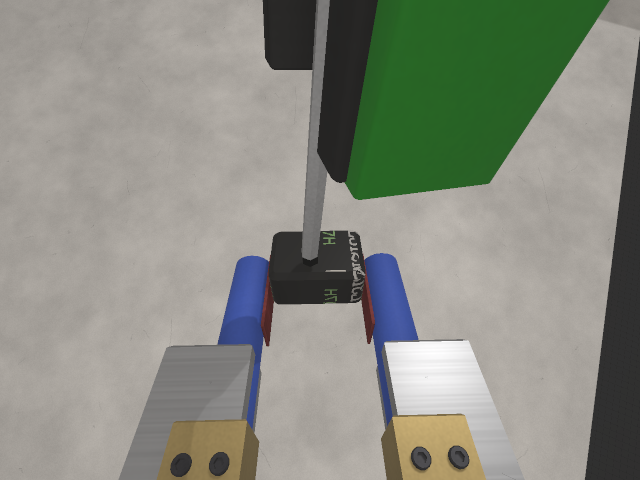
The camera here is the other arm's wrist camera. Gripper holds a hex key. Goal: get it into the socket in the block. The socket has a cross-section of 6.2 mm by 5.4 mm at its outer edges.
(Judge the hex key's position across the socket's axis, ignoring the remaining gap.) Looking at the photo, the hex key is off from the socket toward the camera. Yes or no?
Yes
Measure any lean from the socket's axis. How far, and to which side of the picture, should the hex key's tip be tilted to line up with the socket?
5° to the right
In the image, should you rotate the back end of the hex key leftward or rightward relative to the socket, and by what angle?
Leftward, 5°
